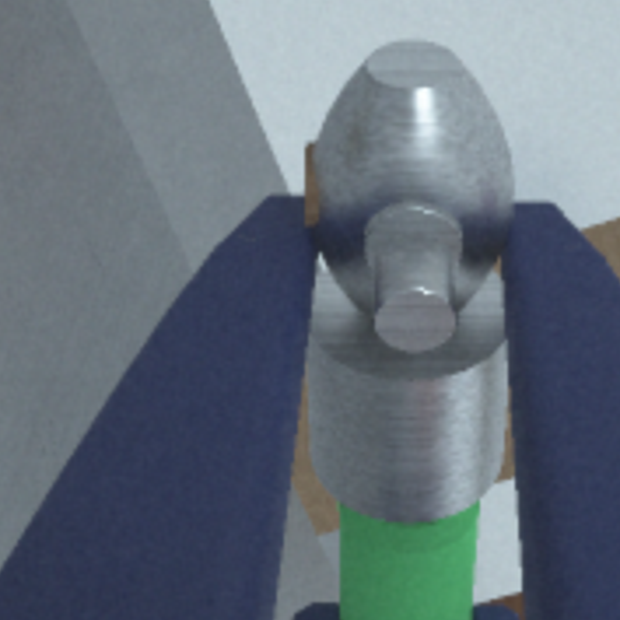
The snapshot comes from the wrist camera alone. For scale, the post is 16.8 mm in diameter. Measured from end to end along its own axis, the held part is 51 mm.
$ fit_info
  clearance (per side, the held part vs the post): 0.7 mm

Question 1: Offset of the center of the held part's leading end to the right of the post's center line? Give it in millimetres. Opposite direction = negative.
0
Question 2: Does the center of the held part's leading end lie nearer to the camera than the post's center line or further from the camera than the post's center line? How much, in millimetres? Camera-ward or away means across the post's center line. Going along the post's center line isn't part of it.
nearer, 2 mm
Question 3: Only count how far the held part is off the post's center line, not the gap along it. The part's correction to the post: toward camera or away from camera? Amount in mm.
Away from camera, 2 mm.
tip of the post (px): (409, 486)
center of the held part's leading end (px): (406, 449)
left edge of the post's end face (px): (355, 484)
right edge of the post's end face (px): (463, 488)
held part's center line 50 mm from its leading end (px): (413, 69)
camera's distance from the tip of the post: 16.9 cm
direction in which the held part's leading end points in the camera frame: [0.00, 0.79, 0.62]
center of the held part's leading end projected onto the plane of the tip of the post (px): (405, 501)
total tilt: 0°
